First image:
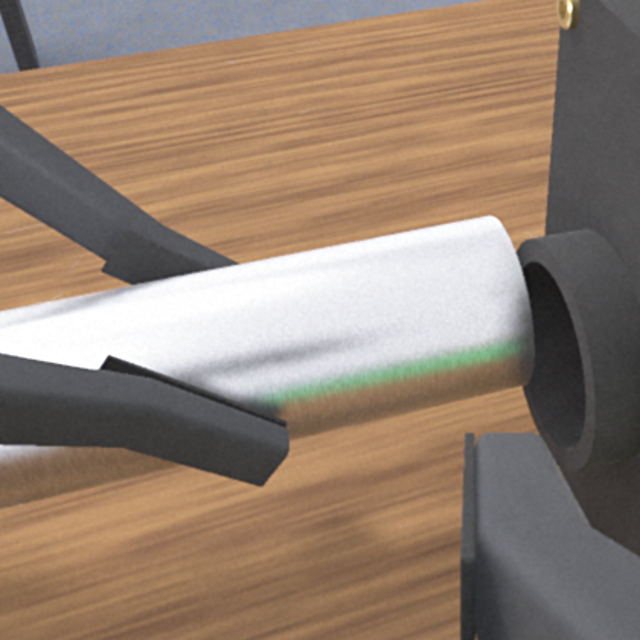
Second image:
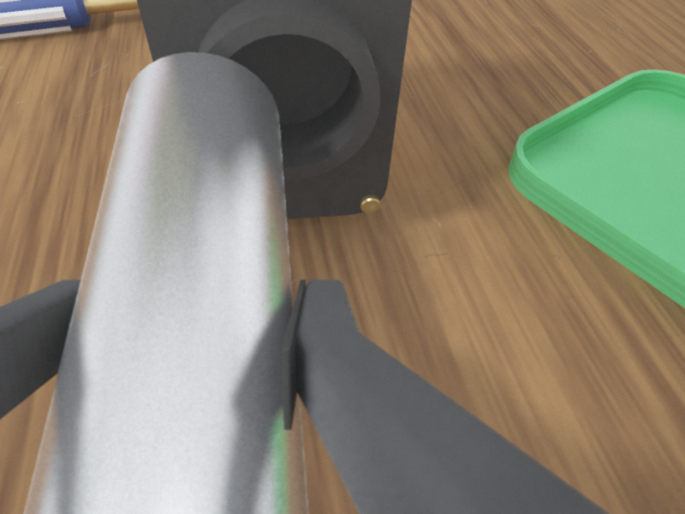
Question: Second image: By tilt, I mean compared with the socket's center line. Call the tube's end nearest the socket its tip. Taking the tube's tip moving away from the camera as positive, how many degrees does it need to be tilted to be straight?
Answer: 1.7°
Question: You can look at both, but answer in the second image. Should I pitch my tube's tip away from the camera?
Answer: Yes.
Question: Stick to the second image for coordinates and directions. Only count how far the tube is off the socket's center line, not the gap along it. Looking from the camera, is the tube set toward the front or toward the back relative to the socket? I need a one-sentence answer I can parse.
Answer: It is set toward the back.
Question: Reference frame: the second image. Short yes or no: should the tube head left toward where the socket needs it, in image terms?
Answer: No
